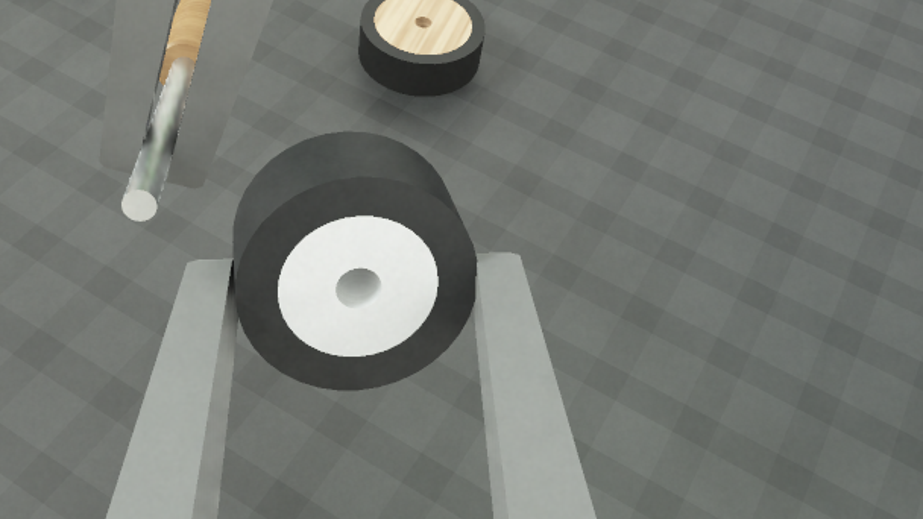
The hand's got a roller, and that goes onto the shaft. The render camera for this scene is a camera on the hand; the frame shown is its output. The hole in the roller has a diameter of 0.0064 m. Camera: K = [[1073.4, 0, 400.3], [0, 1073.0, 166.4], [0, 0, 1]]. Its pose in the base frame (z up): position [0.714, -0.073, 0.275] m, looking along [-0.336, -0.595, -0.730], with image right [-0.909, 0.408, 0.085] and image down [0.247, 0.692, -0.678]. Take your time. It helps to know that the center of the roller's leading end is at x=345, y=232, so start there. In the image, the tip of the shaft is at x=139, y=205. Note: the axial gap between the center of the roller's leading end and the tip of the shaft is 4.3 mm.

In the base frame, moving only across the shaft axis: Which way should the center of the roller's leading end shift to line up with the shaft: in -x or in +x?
+x
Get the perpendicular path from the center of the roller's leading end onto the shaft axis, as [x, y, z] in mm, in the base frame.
[28.8, -12.1, 1.7]
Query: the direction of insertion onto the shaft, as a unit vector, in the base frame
[-0.33, -0.85, -0.40]
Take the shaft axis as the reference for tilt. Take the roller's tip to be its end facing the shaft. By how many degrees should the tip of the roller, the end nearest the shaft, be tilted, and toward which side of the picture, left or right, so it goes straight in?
4.6° to the right
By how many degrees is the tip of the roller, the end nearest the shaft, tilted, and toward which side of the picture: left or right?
4.6° to the left
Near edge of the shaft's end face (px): x=140, y=190
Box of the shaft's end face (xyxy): [121, 189, 156, 221]
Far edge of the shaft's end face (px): x=138, y=221
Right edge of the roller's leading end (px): x=451, y=241
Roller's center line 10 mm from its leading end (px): x=352, y=264
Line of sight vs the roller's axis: 28.0°
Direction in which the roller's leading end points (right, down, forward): [-0.16, -0.40, 0.90]
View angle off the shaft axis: 27.1°
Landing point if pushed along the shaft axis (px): x=344, y=220
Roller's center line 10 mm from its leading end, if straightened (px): x=347, y=264
